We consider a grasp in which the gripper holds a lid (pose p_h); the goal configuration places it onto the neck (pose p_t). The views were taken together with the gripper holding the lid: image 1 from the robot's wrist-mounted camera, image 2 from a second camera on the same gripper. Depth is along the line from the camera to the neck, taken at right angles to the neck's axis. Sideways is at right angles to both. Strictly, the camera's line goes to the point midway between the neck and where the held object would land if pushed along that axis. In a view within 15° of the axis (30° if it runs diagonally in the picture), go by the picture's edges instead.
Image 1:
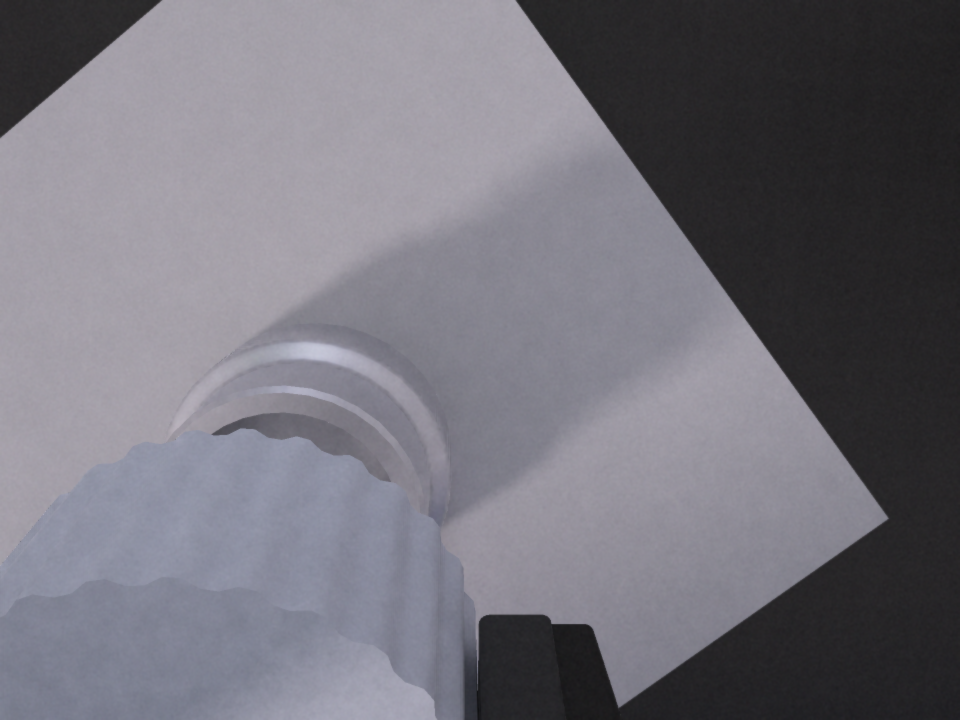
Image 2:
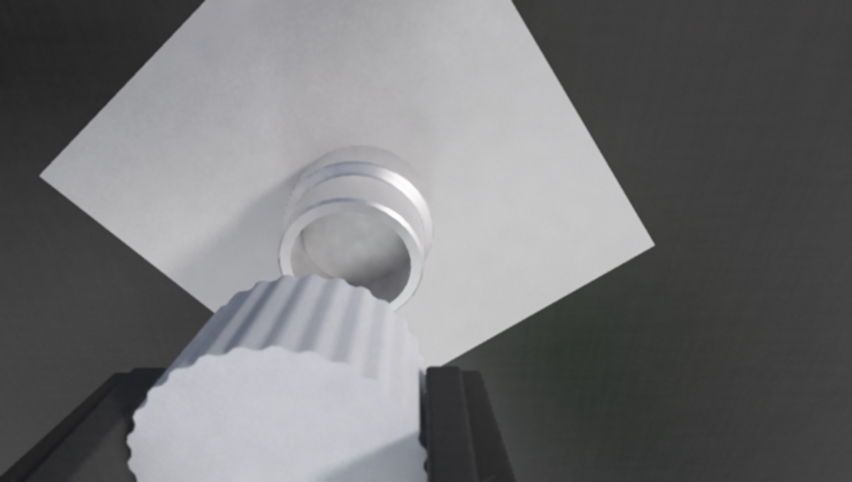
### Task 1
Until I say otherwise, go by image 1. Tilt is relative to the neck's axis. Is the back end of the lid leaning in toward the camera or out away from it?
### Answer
away
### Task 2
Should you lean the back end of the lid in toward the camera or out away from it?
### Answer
toward
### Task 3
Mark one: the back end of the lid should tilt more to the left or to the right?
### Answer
left
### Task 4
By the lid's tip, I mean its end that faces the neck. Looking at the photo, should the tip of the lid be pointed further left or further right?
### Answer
It should be pointed further right.
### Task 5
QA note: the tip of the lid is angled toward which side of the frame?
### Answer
Left
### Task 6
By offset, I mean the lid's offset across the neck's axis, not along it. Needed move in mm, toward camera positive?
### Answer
-5 mm
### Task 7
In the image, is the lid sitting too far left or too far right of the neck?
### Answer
Right
